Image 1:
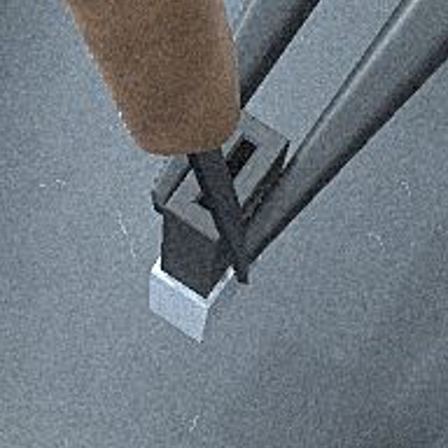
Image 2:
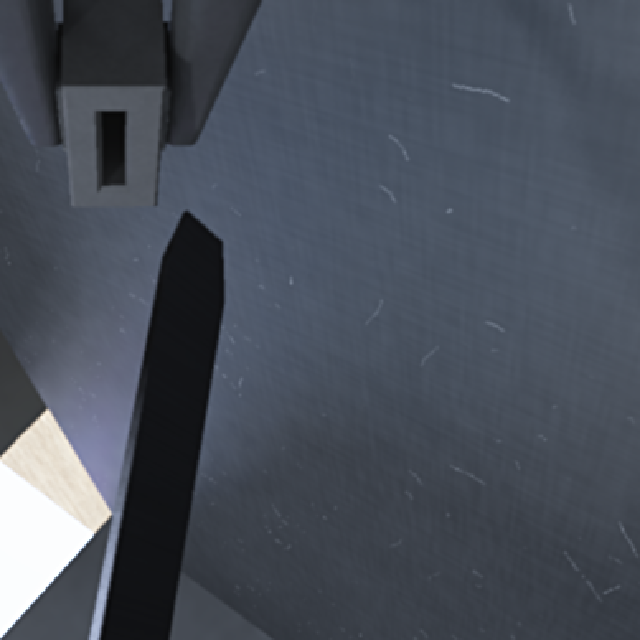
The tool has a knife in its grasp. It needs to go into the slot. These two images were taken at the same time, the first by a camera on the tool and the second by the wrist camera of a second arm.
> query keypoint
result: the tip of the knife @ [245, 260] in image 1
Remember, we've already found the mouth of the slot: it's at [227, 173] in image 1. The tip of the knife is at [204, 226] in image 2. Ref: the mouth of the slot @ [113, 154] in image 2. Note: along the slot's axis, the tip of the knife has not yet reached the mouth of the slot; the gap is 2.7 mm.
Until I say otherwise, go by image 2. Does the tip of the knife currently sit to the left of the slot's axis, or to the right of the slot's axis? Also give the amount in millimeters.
11.6 mm right

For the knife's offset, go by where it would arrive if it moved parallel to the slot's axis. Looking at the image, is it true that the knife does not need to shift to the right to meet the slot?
Yes

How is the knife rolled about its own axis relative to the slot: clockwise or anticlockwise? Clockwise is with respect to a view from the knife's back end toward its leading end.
anticlockwise

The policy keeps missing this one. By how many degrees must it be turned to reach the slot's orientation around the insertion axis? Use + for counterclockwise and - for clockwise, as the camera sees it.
-38°

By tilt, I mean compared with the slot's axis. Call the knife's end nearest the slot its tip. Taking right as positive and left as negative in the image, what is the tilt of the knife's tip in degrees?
11°

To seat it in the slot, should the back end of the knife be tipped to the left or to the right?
right

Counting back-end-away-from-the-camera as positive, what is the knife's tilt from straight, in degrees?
4 degrees

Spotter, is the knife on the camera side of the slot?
No

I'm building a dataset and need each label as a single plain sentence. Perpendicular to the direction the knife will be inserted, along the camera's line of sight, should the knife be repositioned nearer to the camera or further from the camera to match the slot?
It should be repositioned nearer to the camera.
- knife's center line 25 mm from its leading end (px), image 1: [227, 209]
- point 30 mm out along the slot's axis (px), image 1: [240, 108]
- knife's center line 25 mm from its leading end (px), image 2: [174, 397]
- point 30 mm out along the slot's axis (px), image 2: [115, 374]
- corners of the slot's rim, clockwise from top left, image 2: [100, 114], [126, 114], [125, 190], [102, 190]
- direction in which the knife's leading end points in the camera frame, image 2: [0.18, -0.94, 0.29]
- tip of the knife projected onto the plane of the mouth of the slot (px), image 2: [203, 210]
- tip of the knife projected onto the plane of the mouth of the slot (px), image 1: [244, 264]

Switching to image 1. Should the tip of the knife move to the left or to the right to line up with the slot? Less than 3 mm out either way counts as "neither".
left

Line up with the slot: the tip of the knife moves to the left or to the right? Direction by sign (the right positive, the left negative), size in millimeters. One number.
-6.7
